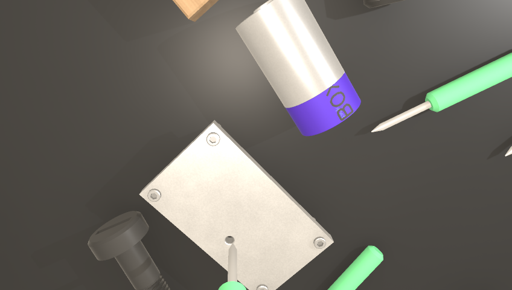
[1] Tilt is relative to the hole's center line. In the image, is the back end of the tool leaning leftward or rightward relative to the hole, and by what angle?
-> Rightward, 1.5°
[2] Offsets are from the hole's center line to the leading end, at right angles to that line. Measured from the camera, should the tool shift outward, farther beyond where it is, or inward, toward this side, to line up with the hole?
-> Outward
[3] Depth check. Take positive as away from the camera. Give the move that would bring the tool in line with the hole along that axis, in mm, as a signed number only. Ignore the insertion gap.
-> +8.4
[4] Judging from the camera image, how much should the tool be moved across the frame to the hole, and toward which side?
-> 1.7 mm toward the left
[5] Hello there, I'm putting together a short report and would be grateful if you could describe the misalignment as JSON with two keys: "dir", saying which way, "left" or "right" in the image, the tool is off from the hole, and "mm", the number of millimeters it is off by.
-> {"dir": "right", "mm": 1.7}
